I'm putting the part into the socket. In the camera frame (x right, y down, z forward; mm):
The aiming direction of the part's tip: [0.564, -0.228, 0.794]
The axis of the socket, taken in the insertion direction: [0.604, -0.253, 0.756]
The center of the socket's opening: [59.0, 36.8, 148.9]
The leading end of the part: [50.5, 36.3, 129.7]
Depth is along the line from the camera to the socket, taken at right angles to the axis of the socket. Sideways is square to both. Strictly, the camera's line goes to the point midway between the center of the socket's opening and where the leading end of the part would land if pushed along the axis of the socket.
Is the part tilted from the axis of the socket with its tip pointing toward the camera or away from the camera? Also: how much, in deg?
away, 3 degrees
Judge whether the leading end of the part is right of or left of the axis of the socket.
right
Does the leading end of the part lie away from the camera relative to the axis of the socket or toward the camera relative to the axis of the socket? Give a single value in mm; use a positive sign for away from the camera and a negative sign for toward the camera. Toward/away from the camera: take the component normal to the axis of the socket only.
-7.7
